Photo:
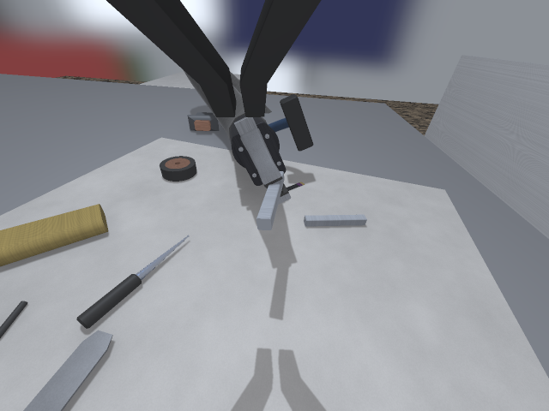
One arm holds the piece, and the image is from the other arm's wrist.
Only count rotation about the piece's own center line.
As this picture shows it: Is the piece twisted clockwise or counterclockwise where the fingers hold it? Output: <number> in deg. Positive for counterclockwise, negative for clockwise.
-17.6
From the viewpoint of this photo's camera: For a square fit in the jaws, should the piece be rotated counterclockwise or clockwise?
counterclockwise
